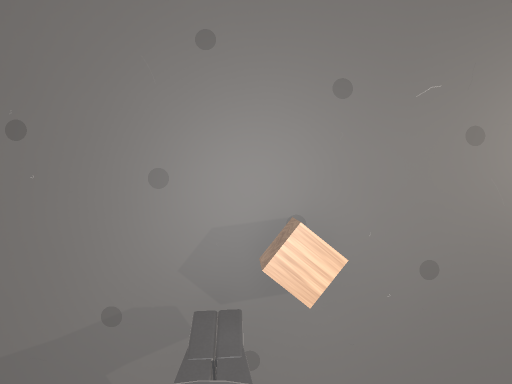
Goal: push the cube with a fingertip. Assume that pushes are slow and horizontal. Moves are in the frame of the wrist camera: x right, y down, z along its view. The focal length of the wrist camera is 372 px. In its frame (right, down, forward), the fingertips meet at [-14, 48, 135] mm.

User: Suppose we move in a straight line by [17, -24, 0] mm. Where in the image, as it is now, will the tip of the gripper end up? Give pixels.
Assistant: [266, 259]

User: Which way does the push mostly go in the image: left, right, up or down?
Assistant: up

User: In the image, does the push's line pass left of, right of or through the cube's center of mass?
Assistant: Left of it

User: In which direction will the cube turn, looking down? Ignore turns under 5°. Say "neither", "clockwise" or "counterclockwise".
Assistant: clockwise
